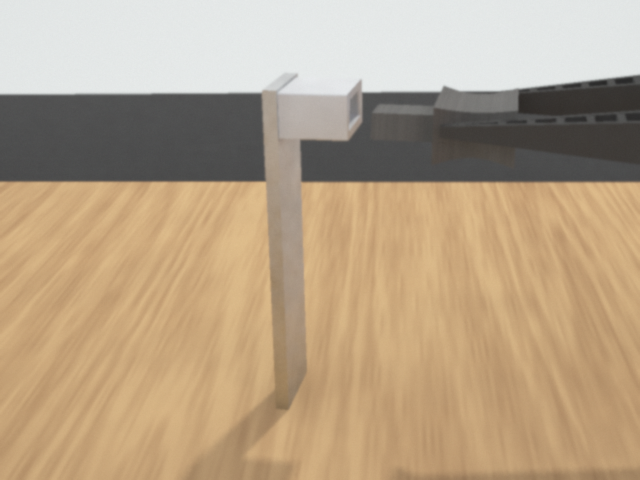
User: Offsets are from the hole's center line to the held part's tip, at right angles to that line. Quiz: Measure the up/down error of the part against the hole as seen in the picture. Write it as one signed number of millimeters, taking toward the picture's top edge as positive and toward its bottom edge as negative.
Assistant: -4.5 mm
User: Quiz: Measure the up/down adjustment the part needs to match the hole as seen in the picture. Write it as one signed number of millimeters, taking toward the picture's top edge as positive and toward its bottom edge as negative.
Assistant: +4.5 mm
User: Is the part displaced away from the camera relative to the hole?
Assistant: No
